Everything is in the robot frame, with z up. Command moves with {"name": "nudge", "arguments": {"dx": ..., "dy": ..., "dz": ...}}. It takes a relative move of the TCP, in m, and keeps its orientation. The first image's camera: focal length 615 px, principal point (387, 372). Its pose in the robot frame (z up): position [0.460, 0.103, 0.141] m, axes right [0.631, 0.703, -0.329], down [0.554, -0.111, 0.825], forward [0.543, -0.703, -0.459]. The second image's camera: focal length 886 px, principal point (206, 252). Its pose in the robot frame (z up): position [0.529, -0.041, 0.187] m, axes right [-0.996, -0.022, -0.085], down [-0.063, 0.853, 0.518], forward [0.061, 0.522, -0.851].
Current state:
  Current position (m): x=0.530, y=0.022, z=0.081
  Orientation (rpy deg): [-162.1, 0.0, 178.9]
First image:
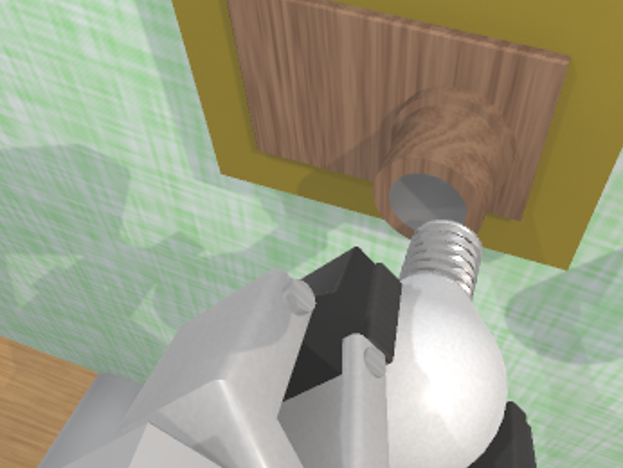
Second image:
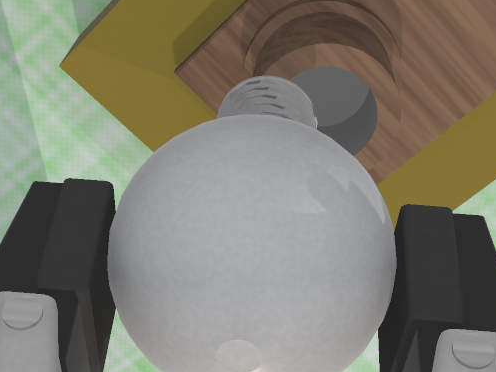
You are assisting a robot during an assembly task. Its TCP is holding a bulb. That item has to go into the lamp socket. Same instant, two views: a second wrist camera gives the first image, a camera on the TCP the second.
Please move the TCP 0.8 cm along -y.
{"name": "nudge", "arguments": {"dx": 0.000, "dy": -0.008, "dz": 0.000}}
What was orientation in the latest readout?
[-162.1, 0.0, 178.9]
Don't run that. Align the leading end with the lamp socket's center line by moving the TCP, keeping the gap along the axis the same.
{"name": "nudge", "arguments": {"dx": -0.010, "dy": 0.000, "dz": 0.000}}
